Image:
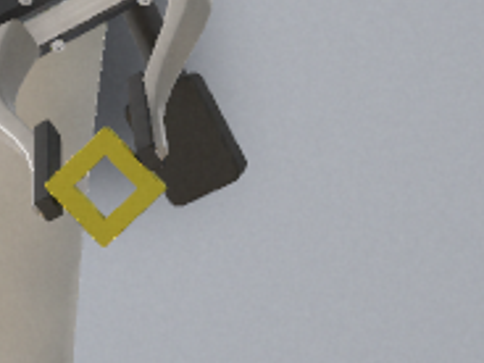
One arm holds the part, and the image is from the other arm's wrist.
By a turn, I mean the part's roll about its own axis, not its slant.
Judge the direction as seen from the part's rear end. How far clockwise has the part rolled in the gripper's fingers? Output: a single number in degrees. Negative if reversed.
17
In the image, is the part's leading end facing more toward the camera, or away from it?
Toward
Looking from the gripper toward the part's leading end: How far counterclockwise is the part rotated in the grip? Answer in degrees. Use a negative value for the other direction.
-17
